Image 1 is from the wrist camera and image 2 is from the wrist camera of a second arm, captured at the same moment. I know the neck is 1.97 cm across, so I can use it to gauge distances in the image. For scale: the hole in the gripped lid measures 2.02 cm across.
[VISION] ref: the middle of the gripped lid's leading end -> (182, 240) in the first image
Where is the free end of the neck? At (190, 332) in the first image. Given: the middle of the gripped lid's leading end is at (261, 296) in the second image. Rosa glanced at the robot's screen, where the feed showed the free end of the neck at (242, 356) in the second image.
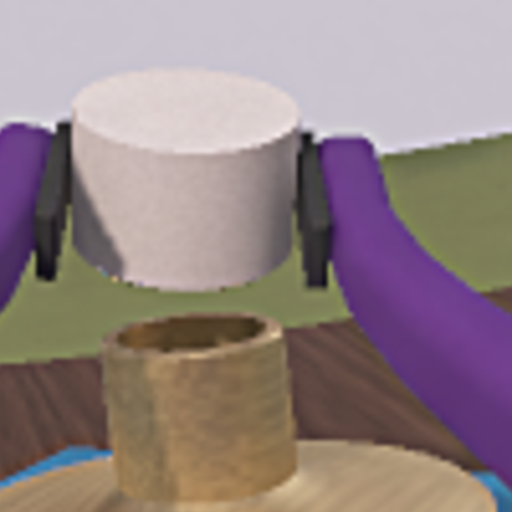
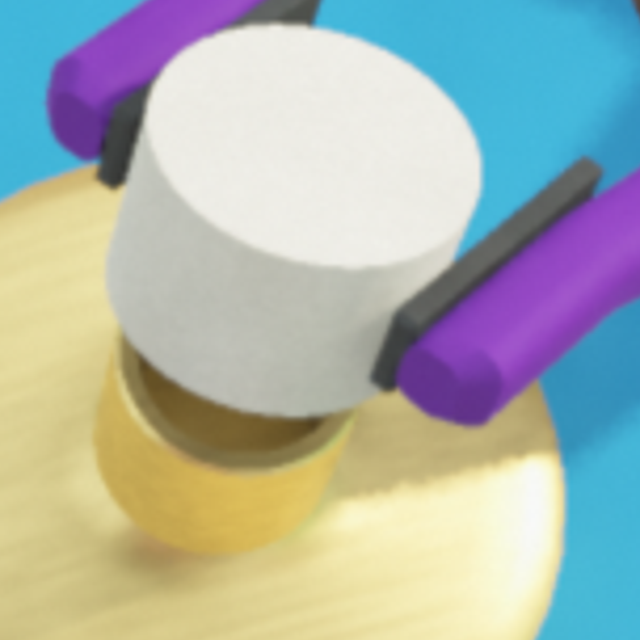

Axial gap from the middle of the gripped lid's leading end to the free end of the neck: 10.5 mm
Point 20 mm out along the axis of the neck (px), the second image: (282, 238)
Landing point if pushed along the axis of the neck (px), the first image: (192, 332)
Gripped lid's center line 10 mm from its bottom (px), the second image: (294, 201)
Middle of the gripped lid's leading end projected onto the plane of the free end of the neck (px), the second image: (240, 355)
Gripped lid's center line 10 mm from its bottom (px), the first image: (184, 158)
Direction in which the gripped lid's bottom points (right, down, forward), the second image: [-0.12, 0.63, 0.76]
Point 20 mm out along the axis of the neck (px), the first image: (172, 156)
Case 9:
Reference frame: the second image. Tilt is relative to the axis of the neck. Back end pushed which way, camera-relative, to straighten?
Toward the camera.
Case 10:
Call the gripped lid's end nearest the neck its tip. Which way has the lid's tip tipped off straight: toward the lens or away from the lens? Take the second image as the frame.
Toward the lens, by 18°.
